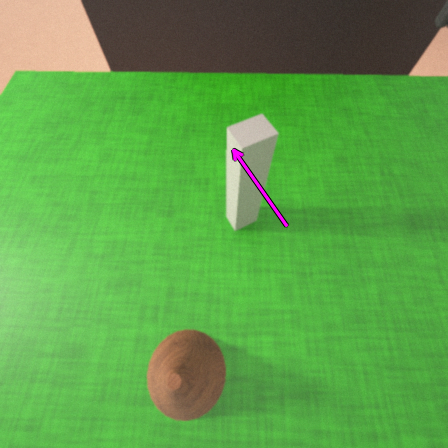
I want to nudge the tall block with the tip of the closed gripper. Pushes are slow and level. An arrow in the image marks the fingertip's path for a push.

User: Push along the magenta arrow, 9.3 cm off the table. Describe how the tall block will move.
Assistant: It starts to tip over.

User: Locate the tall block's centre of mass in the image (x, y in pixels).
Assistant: (245, 186)
